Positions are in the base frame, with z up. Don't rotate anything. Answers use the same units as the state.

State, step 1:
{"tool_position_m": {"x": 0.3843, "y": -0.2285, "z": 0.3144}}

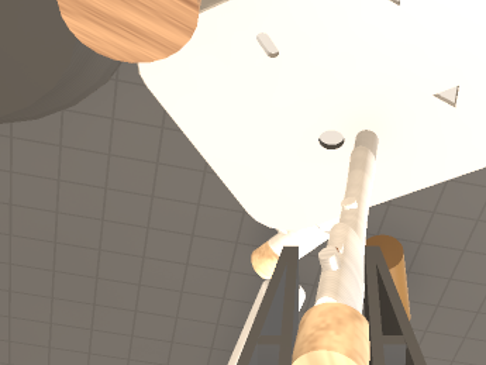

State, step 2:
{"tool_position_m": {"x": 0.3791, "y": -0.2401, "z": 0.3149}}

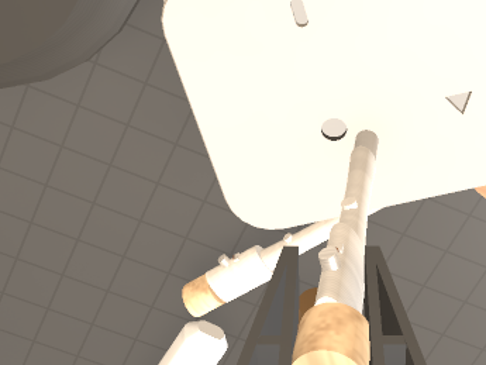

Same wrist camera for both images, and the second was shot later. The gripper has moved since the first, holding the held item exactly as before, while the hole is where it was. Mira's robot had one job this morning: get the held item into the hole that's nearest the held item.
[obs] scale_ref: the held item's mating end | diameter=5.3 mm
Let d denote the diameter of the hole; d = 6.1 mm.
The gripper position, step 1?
{"x": 0.3843, "y": -0.2285, "z": 0.3144}
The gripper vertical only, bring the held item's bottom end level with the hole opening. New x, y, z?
{"x": 0.3791, "y": -0.2401, "z": 0.3144}
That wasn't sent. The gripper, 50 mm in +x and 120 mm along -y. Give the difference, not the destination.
{"x": 0.0500, "y": -0.1200, "z": 0.0000}
